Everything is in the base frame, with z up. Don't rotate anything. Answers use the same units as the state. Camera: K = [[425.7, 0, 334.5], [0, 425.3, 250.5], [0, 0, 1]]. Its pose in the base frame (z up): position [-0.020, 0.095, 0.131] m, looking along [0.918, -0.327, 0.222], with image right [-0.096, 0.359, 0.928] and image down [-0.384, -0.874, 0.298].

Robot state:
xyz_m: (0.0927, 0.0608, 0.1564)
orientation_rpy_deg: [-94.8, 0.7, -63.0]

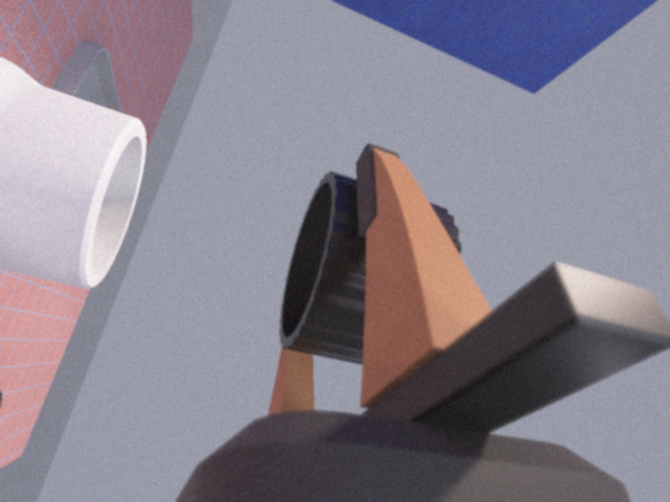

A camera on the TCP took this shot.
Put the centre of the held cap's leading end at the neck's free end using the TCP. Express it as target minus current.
(-0.0037, 0.0004, -0.0448)
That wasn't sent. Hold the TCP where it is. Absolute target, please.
(0.0927, 0.0608, 0.1564)
